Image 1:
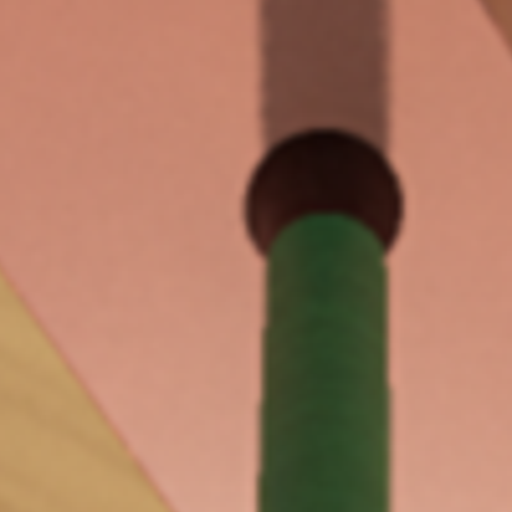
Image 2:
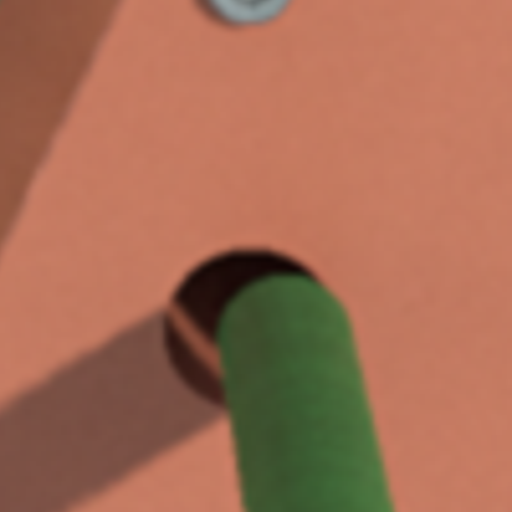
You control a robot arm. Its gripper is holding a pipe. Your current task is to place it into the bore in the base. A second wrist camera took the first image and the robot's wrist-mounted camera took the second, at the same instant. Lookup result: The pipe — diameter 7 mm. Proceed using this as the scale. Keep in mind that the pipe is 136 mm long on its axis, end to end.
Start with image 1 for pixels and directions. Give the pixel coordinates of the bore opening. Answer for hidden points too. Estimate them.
[323, 208]
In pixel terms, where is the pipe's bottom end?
[326, 274]
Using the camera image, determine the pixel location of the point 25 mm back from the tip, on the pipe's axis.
[324, 469]
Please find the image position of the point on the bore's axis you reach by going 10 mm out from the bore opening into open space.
[326, 277]
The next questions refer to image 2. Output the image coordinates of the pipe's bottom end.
[285, 339]
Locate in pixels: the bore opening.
[250, 330]
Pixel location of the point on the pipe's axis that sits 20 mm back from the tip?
[313, 485]
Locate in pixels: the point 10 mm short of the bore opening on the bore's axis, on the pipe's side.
[257, 396]
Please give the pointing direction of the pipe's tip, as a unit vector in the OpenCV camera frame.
[-0.13, -0.38, 0.92]
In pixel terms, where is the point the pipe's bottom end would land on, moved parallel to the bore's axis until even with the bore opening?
[282, 309]
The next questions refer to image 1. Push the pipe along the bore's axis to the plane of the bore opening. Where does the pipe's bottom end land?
[325, 242]
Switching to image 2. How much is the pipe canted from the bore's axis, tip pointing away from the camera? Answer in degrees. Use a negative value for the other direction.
-1
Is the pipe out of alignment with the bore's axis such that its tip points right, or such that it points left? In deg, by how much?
Left, 1°
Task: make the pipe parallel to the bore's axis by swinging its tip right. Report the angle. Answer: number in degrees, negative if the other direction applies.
1
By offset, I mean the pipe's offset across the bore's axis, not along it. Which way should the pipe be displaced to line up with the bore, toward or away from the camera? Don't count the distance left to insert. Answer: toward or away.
away
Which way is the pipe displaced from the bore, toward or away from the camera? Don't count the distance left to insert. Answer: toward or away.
toward
